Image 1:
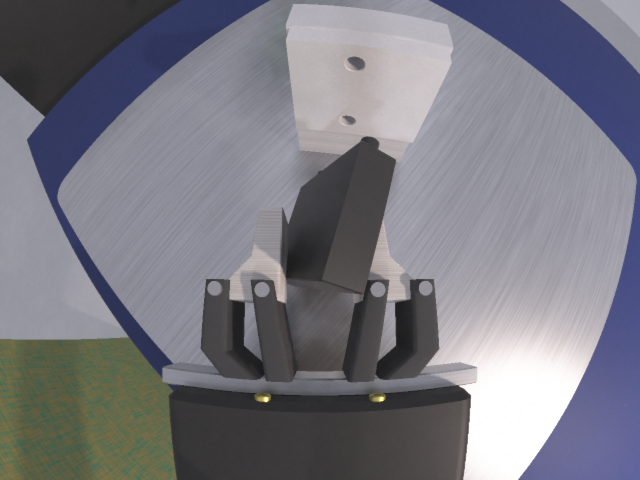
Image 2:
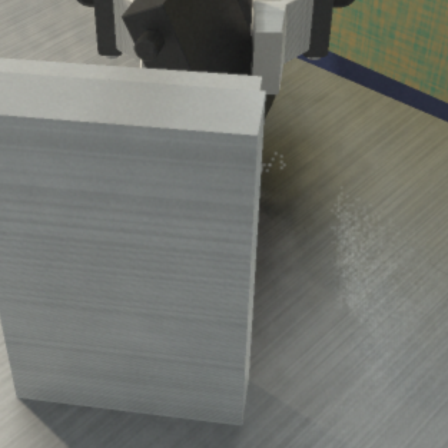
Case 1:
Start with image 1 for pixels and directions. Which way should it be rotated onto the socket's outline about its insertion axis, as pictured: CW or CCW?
CCW
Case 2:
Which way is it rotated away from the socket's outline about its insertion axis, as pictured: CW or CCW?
CW
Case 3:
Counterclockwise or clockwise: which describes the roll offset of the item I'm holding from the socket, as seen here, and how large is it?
Clockwise, 24°.
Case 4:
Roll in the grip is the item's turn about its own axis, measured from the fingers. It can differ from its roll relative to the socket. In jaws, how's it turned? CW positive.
+24°
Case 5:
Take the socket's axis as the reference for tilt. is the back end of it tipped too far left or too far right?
left
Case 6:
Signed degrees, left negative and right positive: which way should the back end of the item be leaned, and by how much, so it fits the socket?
+10°
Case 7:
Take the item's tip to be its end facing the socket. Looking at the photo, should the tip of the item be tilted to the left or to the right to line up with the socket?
To the left.
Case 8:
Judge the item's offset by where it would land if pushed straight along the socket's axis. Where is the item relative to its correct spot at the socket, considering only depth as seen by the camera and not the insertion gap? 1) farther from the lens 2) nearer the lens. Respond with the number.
1
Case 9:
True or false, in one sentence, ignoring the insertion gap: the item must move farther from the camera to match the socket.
False, it must not move farther from the camera.
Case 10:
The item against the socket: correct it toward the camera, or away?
toward the camera
